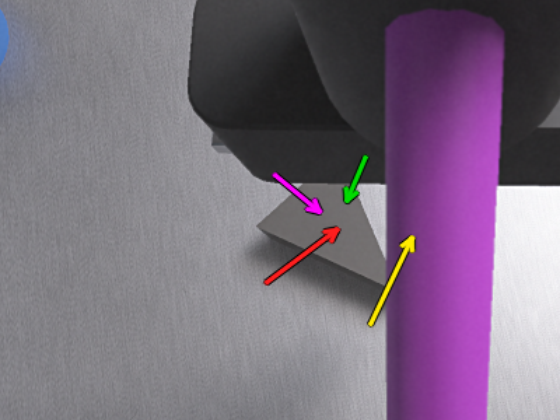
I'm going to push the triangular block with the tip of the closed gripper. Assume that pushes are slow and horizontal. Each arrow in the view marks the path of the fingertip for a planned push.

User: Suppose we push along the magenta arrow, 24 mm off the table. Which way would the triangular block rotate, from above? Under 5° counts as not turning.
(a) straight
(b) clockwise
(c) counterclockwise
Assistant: a
